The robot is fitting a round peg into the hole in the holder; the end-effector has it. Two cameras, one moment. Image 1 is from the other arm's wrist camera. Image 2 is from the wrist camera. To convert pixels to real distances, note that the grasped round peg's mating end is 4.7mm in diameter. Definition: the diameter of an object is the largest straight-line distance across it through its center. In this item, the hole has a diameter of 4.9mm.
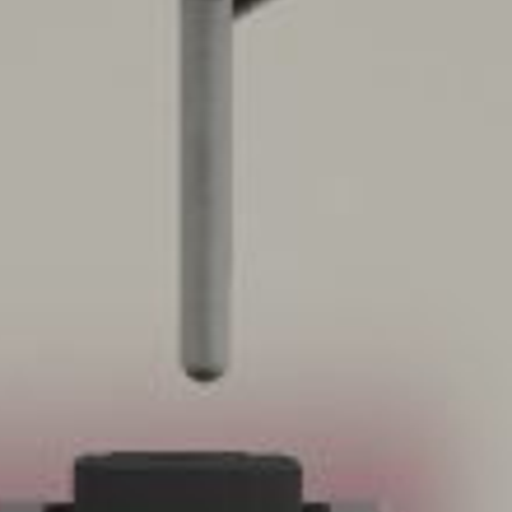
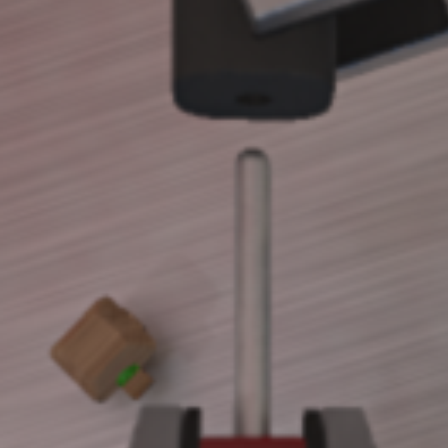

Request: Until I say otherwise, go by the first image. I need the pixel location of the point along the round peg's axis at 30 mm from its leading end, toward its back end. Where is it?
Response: [206, 41]

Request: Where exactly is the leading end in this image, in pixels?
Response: [205, 382]

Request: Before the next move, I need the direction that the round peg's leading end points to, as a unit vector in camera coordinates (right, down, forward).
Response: [-0.01, 0.99, 0.12]

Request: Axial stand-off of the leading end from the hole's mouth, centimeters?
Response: 0.69 cm

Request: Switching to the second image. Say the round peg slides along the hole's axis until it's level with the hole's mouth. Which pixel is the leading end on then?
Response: [252, 94]

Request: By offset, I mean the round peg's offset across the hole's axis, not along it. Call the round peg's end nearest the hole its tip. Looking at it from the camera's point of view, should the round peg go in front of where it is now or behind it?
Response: behind

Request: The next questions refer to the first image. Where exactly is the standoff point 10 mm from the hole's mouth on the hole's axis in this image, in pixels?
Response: [180, 348]

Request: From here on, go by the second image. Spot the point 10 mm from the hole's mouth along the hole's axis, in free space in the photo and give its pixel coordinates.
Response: [253, 177]

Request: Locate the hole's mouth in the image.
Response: [253, 99]

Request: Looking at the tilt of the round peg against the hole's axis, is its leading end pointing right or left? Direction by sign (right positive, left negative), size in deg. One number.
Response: -0.2

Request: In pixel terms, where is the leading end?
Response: [252, 148]

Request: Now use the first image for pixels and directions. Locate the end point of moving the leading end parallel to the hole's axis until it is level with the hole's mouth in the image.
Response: [204, 459]

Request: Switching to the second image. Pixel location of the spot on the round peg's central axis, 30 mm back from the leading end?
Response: [252, 388]

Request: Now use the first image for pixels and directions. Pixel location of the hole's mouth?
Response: [179, 459]

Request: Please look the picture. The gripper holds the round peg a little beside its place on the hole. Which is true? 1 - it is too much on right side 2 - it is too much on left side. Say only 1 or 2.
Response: 1

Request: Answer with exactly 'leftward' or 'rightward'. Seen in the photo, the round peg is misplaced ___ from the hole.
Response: rightward
